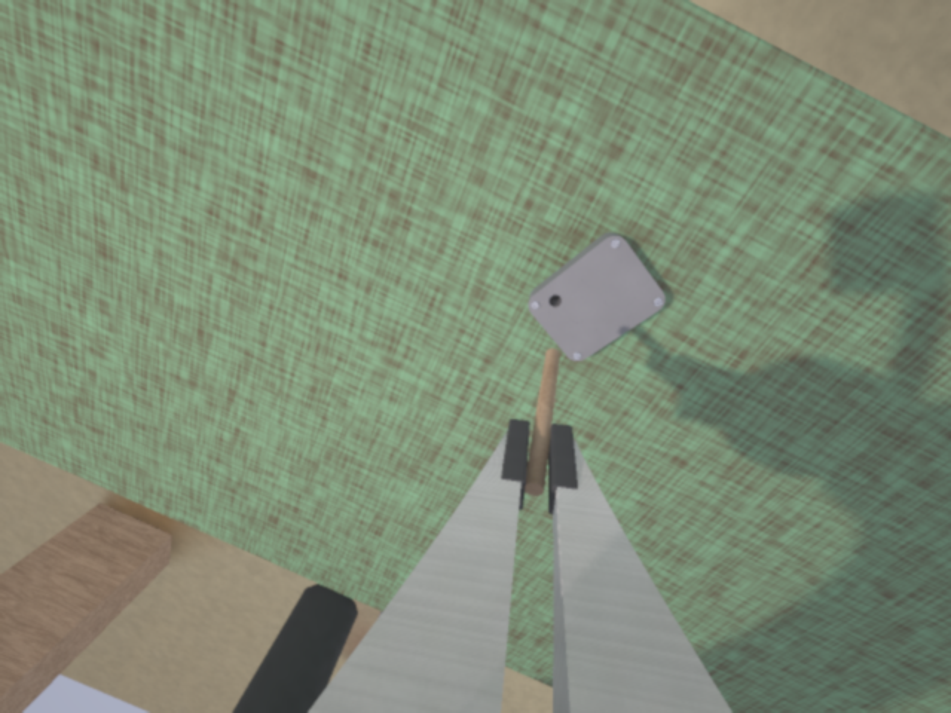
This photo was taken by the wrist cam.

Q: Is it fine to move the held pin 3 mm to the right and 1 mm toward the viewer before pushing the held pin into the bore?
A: No. Swing the held pin's back end 6 deg to the right and 11 deg toward the viewer, pivoting on its tip. Then make that move, and guide it straight in.
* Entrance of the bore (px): (555, 301)
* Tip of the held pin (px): (552, 354)
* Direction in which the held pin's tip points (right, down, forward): [0.23, -0.59, 0.77]
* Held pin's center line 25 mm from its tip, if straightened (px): (553, 379)
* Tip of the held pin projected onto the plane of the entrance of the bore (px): (551, 302)
